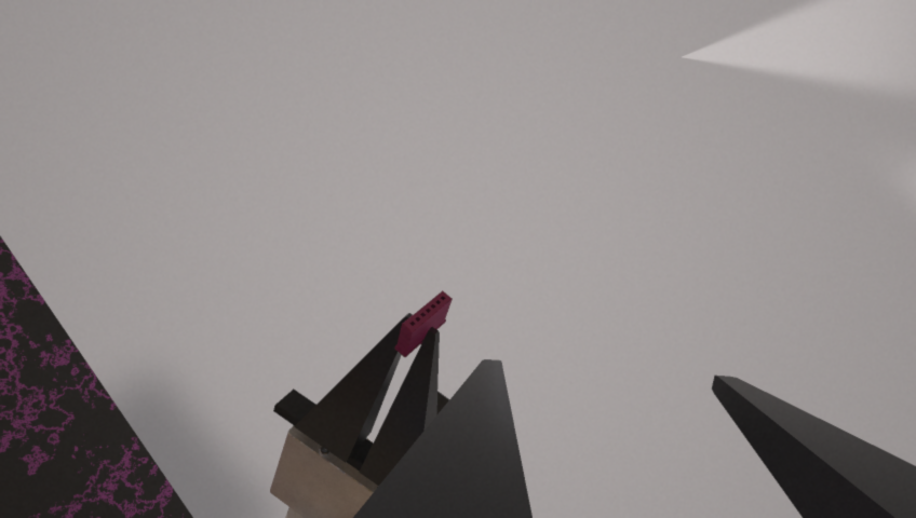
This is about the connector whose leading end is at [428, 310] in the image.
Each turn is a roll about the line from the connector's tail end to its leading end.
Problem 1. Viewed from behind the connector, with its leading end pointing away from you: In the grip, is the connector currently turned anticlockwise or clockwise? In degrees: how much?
11° anticlockwise
